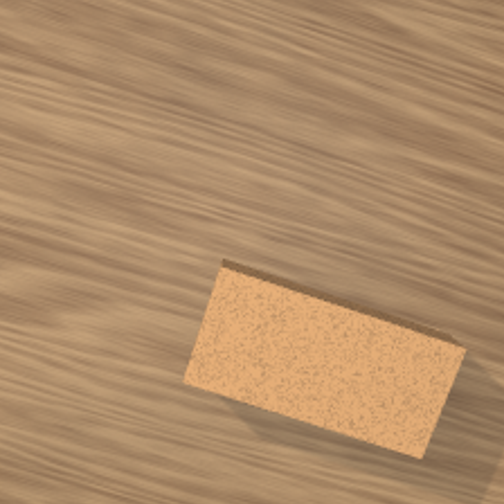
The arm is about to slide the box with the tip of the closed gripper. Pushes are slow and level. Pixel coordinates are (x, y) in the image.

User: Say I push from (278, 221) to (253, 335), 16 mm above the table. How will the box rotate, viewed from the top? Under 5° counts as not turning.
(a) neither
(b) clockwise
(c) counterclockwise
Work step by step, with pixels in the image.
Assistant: In the image, it goes mostly down.
The center of mass is at (321, 357).
The push's line passes left of the center of mass.
Pushing down, left of the center of mass, turns it counterclockwise.
Answer: c
